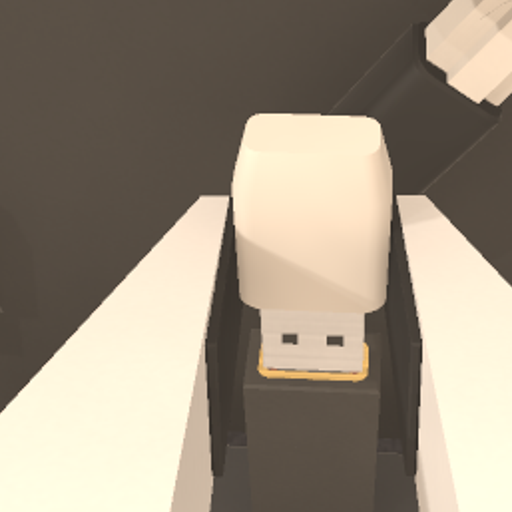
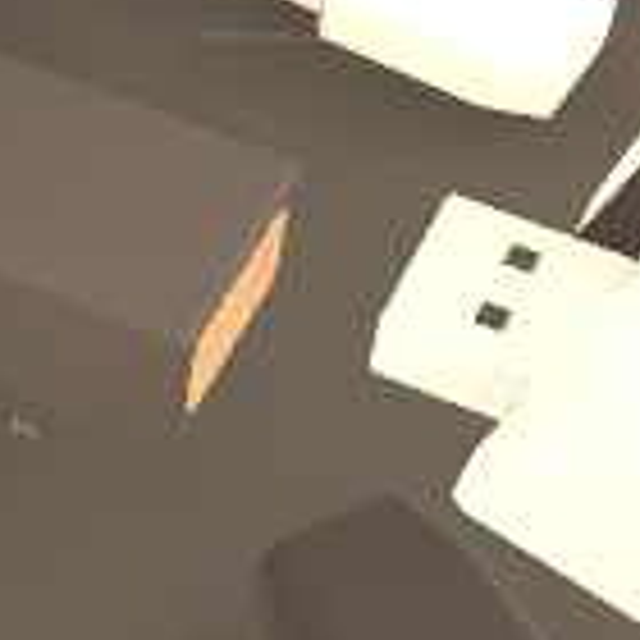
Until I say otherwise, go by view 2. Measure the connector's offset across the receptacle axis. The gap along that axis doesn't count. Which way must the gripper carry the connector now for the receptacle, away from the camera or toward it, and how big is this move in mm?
Away from the camera, 7 mm.
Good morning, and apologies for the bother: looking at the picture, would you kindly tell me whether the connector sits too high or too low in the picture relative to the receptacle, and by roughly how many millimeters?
Too high, by 5 mm
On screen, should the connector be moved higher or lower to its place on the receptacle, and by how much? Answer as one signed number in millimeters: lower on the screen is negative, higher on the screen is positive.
-5 mm
